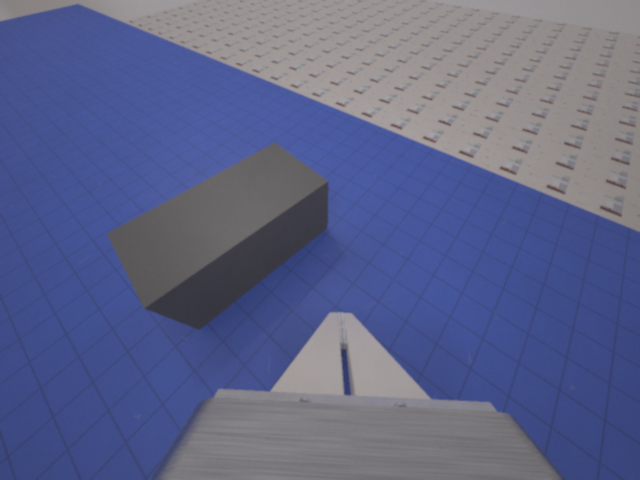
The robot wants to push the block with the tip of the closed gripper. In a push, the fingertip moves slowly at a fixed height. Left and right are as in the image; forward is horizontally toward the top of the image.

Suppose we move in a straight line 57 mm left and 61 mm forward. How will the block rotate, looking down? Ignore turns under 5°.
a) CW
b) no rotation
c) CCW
c

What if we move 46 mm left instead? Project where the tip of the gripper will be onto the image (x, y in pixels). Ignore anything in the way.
[277, 315]
